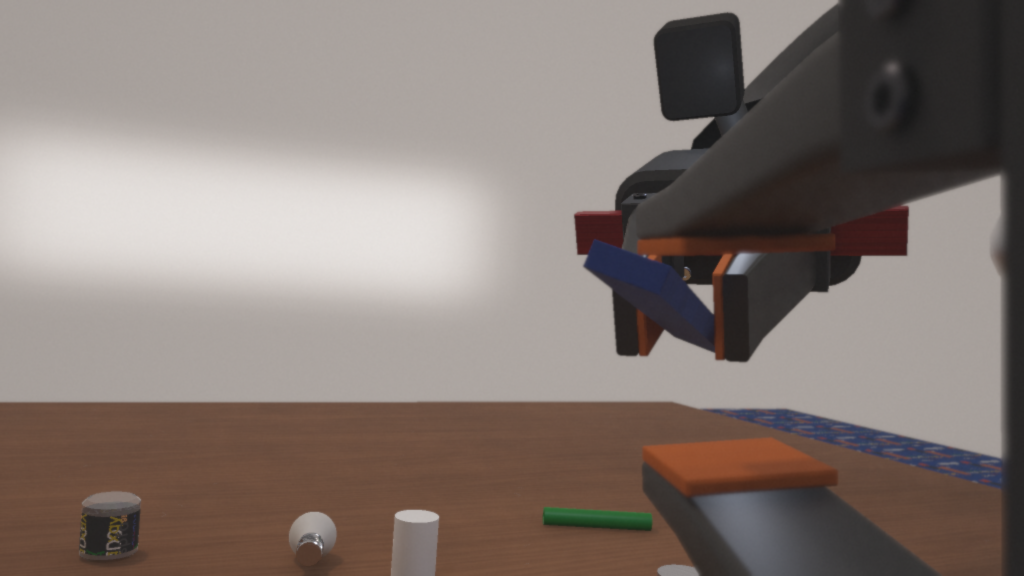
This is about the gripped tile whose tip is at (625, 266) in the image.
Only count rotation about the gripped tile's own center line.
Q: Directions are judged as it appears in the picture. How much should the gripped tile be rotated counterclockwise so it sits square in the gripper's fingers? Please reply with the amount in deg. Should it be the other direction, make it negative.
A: 19
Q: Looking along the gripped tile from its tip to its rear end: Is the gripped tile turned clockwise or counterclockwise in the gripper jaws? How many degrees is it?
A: 19° clockwise
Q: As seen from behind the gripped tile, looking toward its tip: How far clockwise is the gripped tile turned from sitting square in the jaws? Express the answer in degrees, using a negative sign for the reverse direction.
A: -19
